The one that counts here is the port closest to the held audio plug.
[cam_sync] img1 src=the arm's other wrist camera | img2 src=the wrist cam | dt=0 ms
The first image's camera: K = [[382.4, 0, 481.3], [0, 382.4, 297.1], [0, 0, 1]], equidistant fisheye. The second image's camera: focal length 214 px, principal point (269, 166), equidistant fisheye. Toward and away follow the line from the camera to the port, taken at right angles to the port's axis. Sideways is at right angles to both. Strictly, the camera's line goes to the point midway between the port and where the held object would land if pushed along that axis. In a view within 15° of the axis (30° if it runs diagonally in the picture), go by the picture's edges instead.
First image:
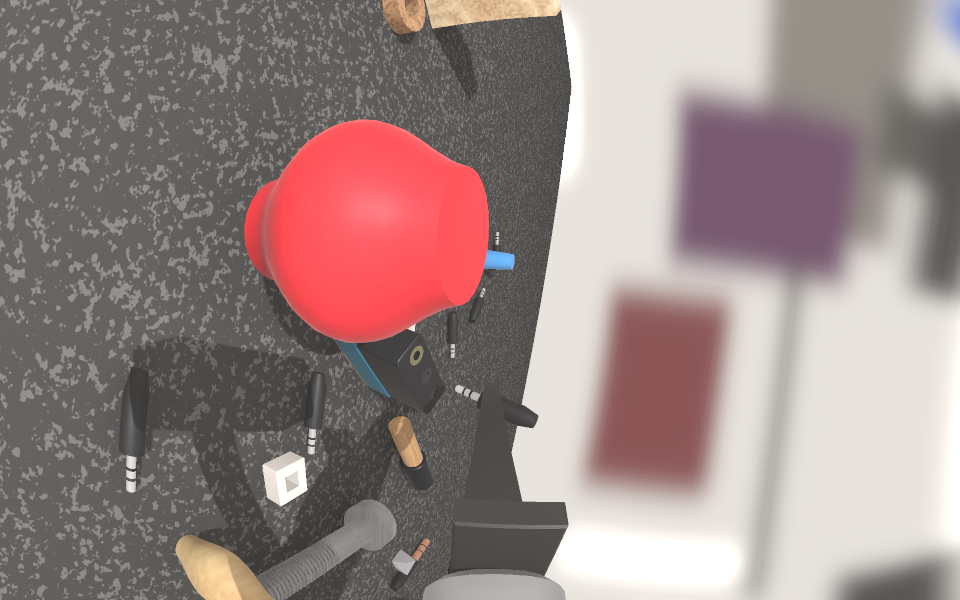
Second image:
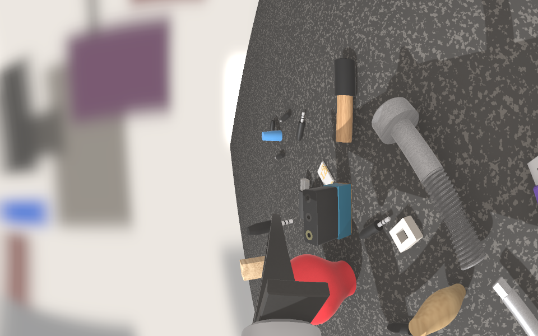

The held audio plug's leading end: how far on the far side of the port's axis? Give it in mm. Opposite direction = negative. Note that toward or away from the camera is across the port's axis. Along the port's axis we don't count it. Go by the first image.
0.3
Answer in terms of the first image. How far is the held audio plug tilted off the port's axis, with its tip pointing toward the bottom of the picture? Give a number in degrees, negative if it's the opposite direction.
0
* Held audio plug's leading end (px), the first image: (456, 387)
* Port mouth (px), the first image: (426, 375)
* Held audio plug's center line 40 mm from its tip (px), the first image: (535, 421)
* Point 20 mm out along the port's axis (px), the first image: (461, 391)
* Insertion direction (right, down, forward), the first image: [-0.86, -0.27, 0.44]
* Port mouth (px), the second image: (308, 217)
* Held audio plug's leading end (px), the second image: (292, 220)
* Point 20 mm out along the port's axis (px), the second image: (289, 221)
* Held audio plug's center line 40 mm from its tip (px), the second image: (248, 231)
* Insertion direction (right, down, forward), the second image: [0.87, -0.07, 0.48]
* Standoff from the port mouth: 16.8 mm
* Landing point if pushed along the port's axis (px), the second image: (308, 217)
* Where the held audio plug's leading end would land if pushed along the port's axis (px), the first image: (427, 374)
